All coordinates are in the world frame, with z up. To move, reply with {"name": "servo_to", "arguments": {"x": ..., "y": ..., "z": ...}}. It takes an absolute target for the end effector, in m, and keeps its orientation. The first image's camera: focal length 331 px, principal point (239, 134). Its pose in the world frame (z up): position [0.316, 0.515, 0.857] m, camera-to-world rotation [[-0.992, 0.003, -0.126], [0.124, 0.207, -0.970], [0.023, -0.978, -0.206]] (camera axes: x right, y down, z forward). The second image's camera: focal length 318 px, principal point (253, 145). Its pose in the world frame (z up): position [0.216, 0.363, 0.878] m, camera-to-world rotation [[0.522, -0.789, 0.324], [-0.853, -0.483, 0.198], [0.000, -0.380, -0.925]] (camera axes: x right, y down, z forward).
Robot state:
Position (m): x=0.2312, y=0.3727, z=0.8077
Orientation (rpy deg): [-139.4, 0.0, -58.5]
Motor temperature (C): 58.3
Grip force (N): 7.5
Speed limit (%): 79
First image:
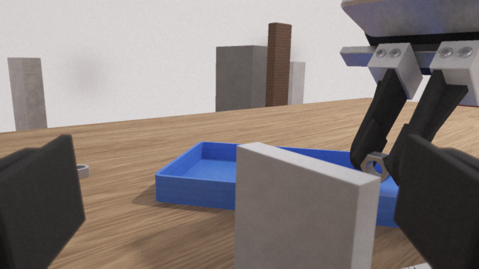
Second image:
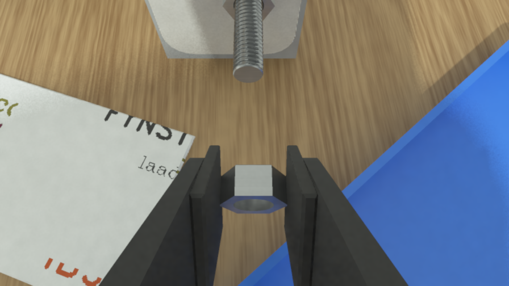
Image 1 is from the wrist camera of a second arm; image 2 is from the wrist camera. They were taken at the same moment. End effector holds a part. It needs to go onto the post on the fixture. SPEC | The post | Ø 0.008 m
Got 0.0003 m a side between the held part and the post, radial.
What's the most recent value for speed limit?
79%
